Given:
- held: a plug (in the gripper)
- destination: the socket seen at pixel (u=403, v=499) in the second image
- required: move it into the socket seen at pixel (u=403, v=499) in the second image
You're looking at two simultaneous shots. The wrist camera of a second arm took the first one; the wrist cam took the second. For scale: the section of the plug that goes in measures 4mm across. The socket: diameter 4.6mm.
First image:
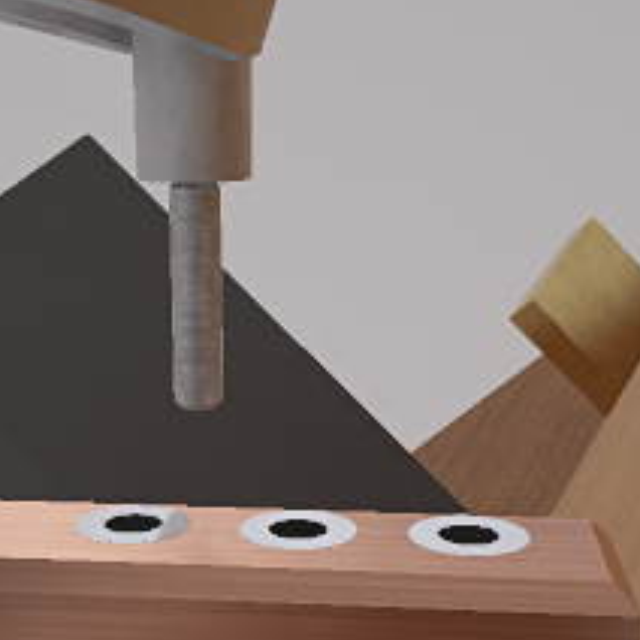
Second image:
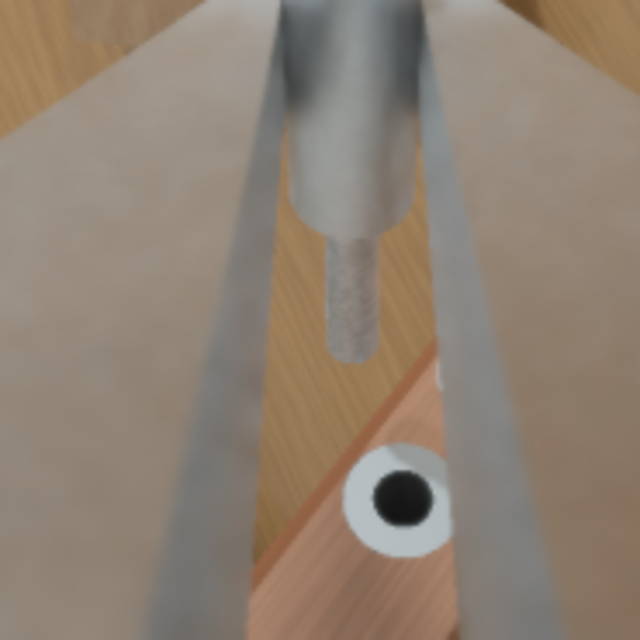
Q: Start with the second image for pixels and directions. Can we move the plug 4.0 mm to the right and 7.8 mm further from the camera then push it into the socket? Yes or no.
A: No. That move goes the wrong way. Shift the plug 4.0 mm to the right and 7.8 mm nearer to the camera. Then slide it straight in.
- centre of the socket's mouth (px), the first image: [133, 523]
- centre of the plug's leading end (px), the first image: [199, 406]
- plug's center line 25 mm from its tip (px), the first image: [192, 82]
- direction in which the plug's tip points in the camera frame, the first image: [0.01, 0.95, 0.33]
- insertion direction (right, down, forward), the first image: [0.01, 0.95, 0.33]
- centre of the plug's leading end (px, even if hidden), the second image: [352, 346]
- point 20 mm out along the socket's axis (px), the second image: [408, 335]
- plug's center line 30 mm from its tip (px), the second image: [351, 64]
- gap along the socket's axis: 7.7 mm
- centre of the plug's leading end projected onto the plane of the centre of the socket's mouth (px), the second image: [352, 405]
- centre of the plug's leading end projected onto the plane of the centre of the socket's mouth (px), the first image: [201, 495]
